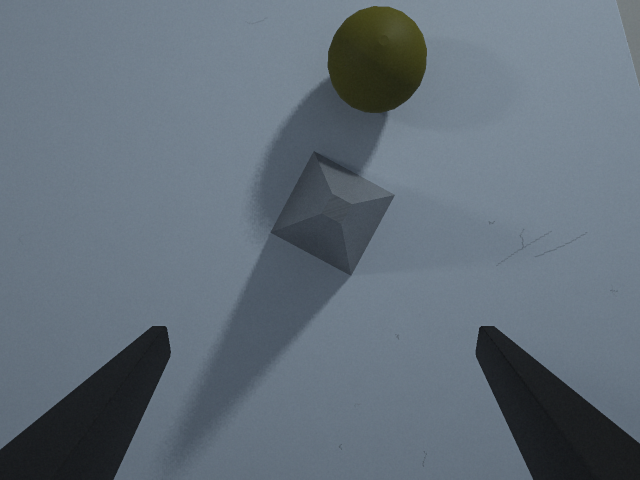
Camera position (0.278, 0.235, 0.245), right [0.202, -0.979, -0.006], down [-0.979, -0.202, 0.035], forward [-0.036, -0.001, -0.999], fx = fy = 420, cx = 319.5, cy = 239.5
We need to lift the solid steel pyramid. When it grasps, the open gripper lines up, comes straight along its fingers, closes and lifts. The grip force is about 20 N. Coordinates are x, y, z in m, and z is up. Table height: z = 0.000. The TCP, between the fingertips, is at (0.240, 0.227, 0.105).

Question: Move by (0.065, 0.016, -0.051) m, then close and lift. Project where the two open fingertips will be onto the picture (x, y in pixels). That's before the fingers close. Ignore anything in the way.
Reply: (203, 162) and (432, 161)

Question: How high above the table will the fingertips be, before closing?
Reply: 0.054 m

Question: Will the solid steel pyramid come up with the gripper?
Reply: No

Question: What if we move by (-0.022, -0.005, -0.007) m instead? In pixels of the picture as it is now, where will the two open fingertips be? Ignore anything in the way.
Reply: (177, 395) and (469, 395)

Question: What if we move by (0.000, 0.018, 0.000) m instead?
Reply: (116, 328) and (425, 329)

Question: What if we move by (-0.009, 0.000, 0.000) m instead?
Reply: (164, 364) and (471, 365)

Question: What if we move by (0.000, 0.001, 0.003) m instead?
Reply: (163, 341) and (478, 341)

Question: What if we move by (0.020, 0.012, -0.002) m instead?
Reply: (146, 275) and (452, 275)

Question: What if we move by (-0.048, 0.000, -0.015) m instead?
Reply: (159, 451) and (434, 451)

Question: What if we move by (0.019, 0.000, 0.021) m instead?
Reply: (154, 297) and (518, 296)

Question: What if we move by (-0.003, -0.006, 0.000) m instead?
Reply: (186, 352) and (494, 352)
